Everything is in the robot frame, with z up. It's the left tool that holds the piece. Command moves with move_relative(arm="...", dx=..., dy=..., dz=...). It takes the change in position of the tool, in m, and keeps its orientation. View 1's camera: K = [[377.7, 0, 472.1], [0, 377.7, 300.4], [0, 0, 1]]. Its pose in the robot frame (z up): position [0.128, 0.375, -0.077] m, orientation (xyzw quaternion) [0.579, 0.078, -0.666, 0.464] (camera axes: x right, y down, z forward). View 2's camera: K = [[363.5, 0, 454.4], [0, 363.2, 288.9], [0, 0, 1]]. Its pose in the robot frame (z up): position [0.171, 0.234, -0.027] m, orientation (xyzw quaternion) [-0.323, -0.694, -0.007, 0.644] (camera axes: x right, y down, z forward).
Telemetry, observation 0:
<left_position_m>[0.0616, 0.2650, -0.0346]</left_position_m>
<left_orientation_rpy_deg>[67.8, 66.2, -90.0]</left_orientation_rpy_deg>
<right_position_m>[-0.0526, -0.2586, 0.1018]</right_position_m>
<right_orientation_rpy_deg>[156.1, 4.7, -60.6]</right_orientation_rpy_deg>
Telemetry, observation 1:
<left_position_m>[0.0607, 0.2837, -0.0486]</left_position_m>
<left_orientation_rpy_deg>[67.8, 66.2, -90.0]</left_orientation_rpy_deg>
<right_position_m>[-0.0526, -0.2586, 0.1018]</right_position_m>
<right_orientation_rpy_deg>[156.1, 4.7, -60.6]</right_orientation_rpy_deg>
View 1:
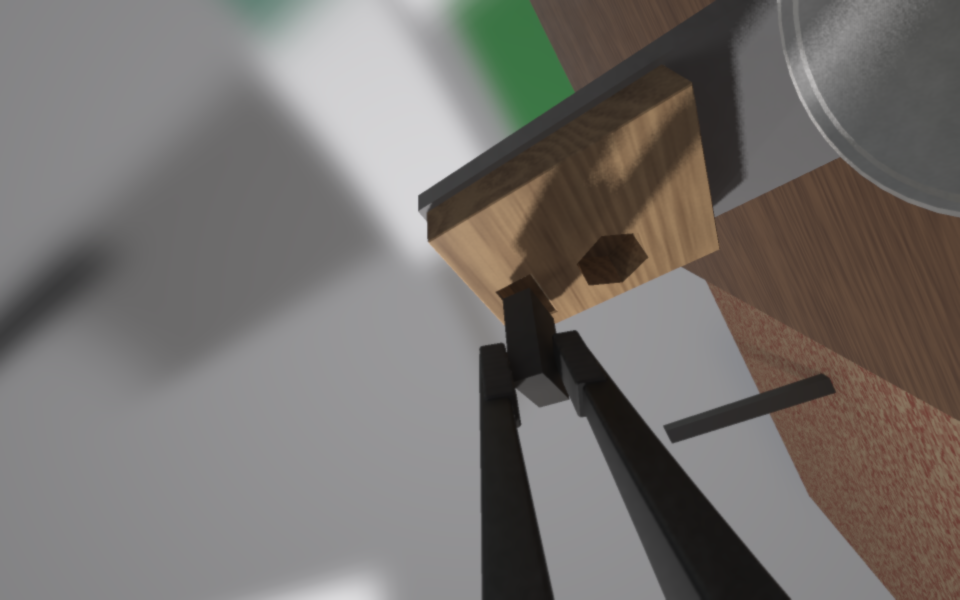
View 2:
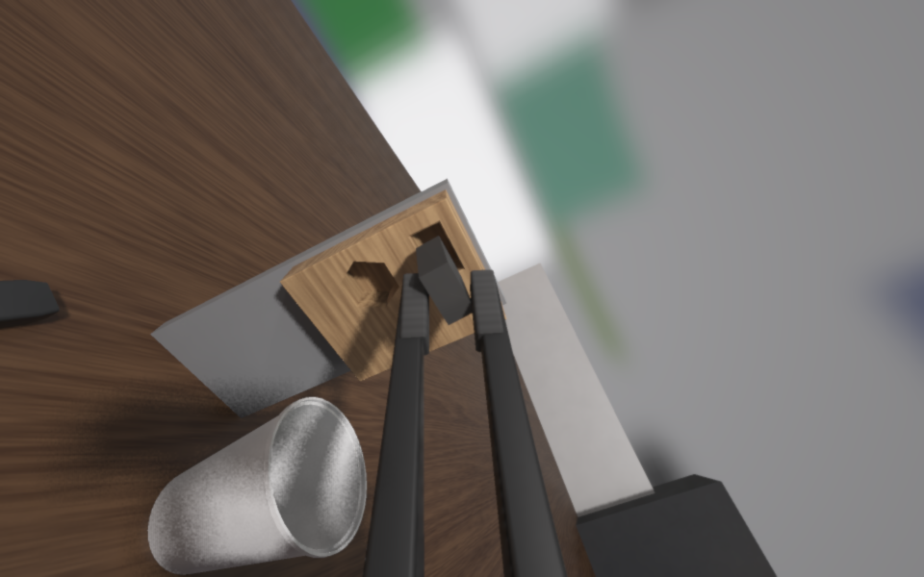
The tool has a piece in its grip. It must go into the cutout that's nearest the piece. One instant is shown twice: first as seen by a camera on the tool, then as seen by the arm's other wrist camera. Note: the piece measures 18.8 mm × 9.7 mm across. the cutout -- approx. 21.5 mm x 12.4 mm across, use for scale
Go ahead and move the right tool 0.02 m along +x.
move_relative(arm="right", dx=0.0200, dy=0.0000, dz=0.0000)
